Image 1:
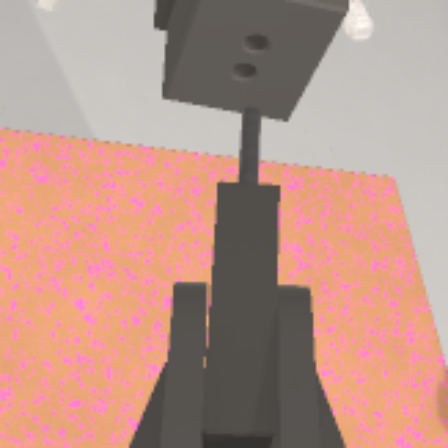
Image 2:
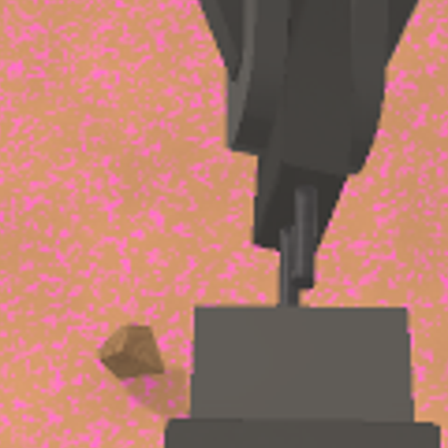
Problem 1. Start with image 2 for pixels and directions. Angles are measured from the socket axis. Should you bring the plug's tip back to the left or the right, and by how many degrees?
The right, 2°
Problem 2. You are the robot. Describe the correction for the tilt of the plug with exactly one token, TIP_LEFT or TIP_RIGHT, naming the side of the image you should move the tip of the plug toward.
TIP_RIGHT
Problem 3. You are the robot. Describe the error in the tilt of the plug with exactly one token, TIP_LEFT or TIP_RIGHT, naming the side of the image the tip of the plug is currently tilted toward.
TIP_LEFT
